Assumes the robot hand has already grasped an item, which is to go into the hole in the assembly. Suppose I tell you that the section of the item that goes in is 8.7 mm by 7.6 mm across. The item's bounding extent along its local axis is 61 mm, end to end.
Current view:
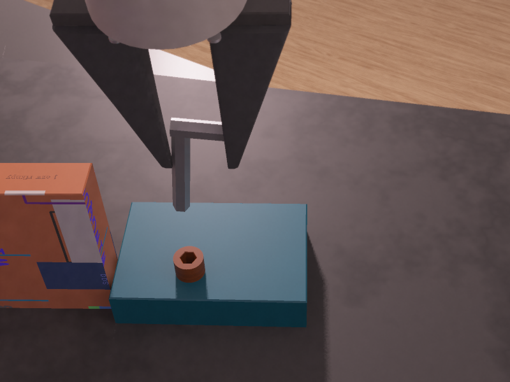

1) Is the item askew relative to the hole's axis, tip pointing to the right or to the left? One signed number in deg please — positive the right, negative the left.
-5
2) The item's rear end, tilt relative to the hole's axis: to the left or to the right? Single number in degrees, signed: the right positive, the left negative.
5
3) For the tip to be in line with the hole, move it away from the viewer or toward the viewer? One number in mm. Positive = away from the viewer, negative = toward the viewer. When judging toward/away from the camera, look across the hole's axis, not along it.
-2.3
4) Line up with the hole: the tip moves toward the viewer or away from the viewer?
toward
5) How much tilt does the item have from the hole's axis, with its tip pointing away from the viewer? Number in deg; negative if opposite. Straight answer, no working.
7
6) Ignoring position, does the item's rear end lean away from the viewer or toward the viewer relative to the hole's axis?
toward
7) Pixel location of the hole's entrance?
(188, 257)
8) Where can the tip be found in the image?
(181, 206)
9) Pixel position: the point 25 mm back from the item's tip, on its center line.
(181, 174)
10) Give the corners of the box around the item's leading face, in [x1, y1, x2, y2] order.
[174, 201, 188, 211]
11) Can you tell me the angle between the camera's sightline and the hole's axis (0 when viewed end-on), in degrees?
41
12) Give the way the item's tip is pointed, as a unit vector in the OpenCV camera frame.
[-0.07, 0.63, 0.77]
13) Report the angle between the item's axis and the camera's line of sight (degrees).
38
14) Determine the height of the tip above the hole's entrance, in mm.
37.4
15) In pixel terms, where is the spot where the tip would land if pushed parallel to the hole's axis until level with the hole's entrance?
(188, 254)
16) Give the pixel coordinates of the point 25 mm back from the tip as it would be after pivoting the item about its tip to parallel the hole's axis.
(175, 170)
